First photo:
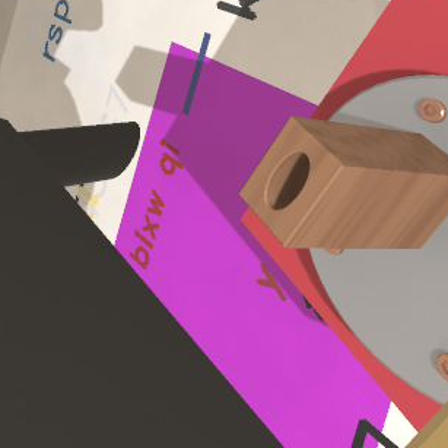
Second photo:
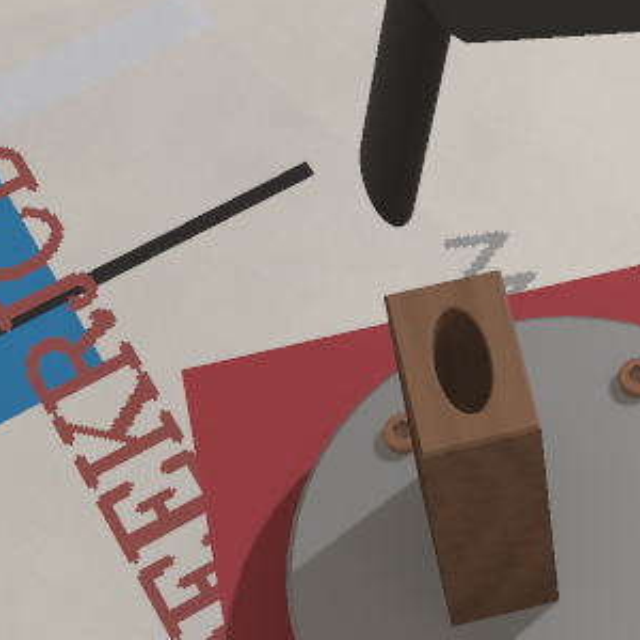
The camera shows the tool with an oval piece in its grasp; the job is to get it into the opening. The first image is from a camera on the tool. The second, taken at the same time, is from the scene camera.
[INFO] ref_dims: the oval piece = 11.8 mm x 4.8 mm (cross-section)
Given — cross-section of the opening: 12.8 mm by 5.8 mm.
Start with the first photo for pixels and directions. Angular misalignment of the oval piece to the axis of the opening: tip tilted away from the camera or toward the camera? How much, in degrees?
away, 10°
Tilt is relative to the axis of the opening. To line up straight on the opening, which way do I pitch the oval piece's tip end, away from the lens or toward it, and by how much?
Toward the lens, 10°
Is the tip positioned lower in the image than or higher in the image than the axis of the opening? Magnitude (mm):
higher, 2.8 mm
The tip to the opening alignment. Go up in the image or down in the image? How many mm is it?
down, 2.8 mm
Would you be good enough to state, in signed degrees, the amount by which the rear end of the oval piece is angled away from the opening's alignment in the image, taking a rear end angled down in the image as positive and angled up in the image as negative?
+8°
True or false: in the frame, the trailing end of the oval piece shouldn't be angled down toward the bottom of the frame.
True
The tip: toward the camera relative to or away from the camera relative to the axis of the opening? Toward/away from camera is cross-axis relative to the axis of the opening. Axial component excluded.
away
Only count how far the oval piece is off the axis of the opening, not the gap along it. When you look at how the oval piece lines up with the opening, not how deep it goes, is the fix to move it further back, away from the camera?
No
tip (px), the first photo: (121, 150)
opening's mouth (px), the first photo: (286, 180)
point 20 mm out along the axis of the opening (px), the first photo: (210, 175)
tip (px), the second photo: (387, 174)
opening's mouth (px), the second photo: (460, 359)
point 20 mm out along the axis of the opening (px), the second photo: (445, 261)
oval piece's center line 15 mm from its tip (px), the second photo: (406, 77)
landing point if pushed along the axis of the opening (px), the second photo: (421, 368)
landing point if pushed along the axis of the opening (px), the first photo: (270, 163)
